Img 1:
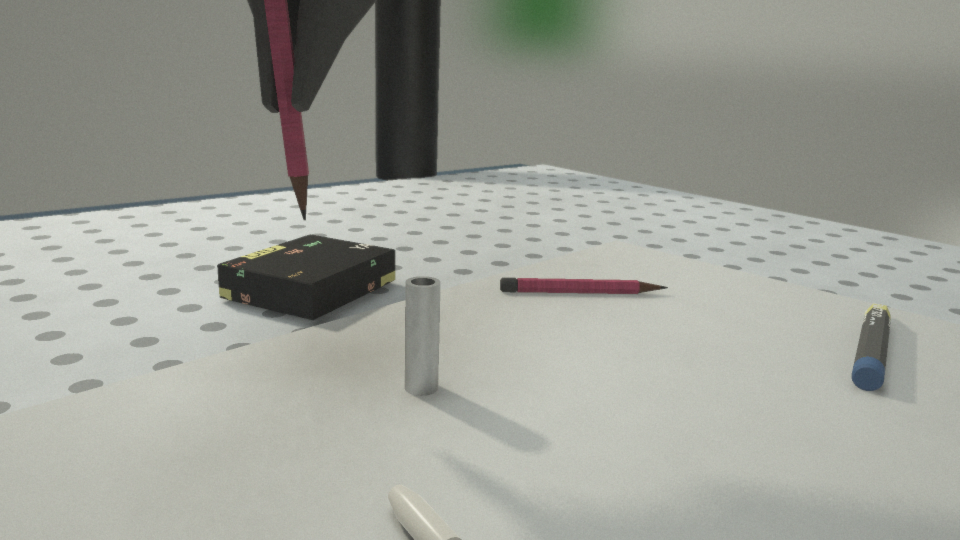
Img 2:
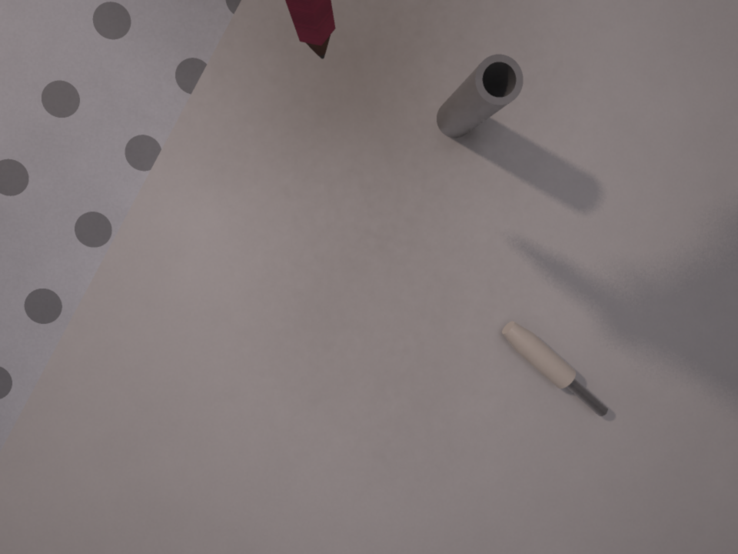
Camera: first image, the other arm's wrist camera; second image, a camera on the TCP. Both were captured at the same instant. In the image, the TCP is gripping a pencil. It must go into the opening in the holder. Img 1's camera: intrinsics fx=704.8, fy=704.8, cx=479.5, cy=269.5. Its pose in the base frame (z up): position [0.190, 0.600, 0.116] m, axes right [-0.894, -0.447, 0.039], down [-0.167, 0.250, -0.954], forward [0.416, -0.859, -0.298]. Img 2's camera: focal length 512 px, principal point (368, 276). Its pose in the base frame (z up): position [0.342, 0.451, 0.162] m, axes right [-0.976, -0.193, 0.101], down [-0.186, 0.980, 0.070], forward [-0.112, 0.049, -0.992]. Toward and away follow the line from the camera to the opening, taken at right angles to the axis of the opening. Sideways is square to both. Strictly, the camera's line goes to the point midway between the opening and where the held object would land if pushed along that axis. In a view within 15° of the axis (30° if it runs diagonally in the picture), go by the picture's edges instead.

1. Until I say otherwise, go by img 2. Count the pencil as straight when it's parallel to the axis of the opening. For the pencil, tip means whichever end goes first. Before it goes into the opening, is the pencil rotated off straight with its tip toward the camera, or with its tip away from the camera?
It's rotated with its tip away from the camera.
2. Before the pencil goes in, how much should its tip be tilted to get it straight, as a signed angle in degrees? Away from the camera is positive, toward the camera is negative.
-3°
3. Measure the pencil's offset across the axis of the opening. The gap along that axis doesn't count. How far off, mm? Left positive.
35.2 mm
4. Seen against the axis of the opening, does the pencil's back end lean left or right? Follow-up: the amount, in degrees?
Left, 5 degrees
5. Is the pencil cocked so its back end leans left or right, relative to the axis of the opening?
Left
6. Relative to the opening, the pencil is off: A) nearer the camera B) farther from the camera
A
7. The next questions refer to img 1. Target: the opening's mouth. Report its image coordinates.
(423, 281)
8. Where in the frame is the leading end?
(304, 220)
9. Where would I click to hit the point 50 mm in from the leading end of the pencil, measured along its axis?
(284, 69)
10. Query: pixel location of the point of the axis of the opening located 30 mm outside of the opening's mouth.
(424, 194)
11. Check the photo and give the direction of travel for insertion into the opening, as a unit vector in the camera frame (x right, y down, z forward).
[-0.04, 0.95, 0.30]
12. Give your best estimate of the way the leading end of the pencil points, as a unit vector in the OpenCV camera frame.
[0.06, 0.96, 0.28]
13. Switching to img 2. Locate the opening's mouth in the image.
(499, 79)
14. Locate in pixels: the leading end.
(322, 57)
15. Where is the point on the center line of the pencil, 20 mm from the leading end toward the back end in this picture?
(310, 12)
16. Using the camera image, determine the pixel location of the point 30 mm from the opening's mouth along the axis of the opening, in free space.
(557, 28)
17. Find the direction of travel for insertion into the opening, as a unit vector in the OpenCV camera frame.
[-0.10, -0.07, 0.99]
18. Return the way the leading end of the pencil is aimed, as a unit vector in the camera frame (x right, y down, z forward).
[0.00, -0.08, 1.00]
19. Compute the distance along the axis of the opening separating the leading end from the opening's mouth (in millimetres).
17.5 mm
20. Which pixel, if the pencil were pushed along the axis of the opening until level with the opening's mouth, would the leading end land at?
(321, 84)
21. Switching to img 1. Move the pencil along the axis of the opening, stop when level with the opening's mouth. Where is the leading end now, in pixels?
(306, 269)
